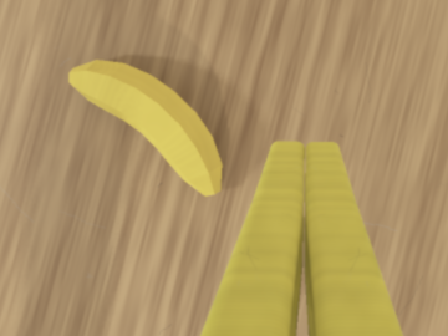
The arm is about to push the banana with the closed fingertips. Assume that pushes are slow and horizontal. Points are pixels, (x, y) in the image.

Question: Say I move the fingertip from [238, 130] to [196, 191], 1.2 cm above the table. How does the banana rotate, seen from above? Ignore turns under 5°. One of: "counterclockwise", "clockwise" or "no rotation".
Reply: clockwise
